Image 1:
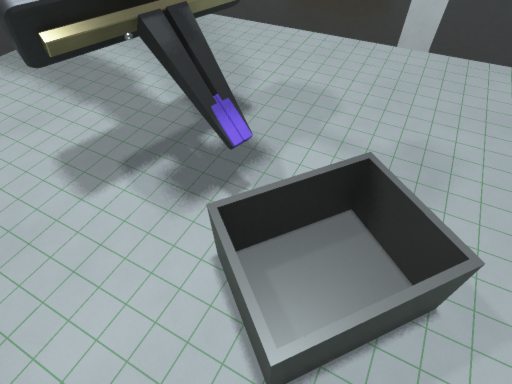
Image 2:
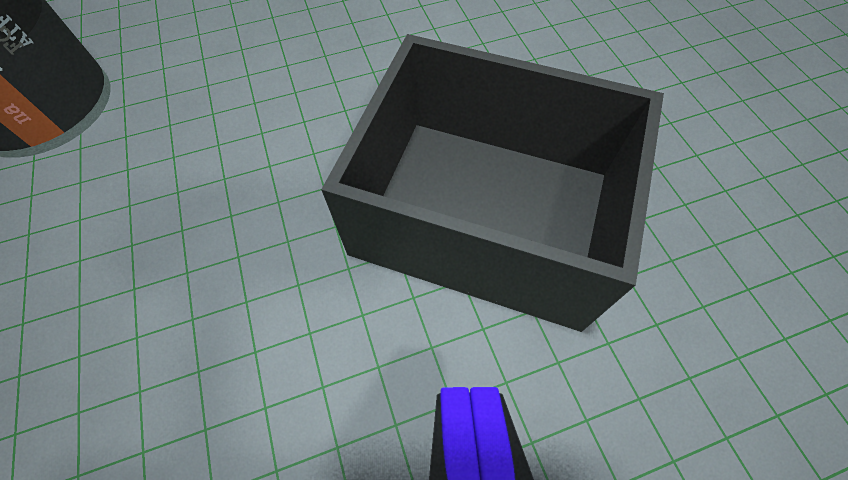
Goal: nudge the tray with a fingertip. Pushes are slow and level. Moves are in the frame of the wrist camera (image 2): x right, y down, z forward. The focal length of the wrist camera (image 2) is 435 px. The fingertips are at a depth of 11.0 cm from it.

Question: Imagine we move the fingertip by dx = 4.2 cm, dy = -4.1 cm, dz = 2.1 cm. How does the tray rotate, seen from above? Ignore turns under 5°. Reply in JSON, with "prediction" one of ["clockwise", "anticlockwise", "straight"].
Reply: {"prediction": "anticlockwise"}
